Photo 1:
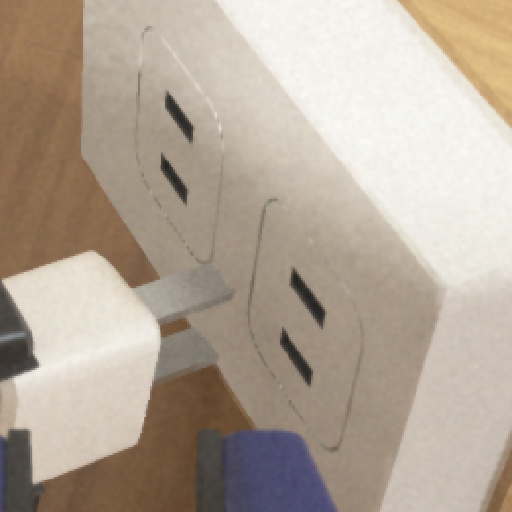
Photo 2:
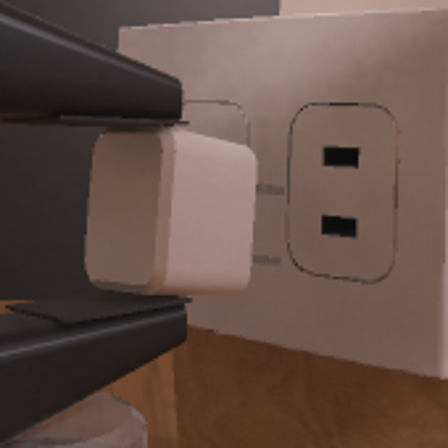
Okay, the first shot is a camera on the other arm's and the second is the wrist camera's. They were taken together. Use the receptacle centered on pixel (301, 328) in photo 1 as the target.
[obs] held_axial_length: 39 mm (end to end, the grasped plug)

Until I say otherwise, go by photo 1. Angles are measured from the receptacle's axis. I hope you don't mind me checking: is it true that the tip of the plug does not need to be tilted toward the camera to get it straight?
No
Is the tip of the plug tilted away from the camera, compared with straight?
Yes
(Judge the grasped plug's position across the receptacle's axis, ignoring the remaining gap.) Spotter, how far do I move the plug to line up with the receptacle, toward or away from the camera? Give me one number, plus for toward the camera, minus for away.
+12 mm
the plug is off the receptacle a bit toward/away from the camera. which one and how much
away, 12 mm
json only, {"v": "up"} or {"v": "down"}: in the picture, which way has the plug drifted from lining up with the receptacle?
{"v": "up"}
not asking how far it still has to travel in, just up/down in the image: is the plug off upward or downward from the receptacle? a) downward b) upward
b
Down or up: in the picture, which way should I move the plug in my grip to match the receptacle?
down
